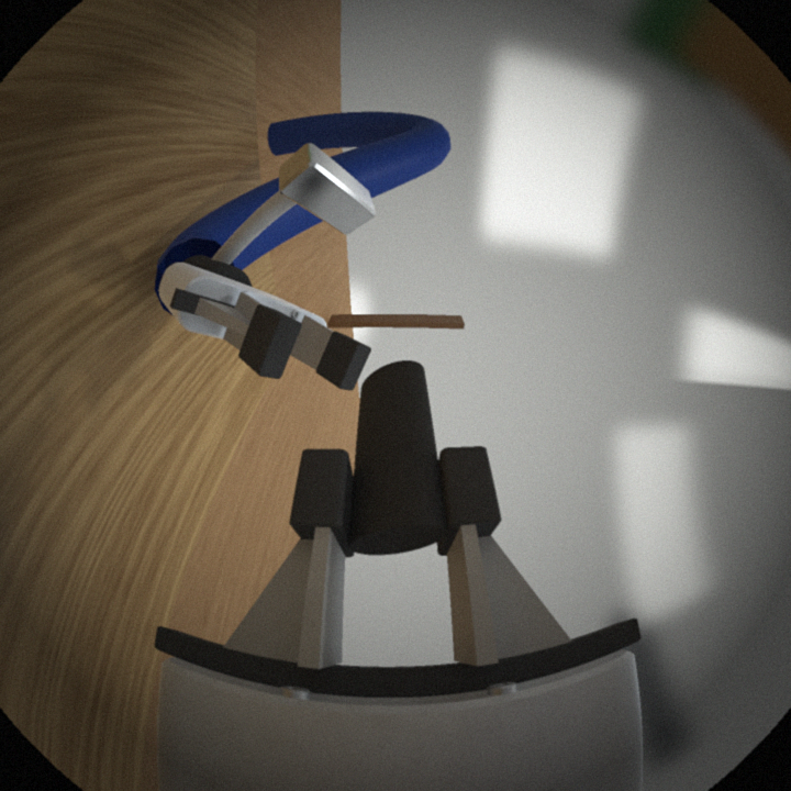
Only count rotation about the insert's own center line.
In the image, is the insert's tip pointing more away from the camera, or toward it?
away
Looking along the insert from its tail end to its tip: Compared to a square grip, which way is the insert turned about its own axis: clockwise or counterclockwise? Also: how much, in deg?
counterclockwise, 31.5°
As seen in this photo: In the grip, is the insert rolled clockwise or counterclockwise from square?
counterclockwise
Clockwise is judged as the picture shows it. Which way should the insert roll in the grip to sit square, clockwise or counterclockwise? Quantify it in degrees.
clockwise, 31.5°
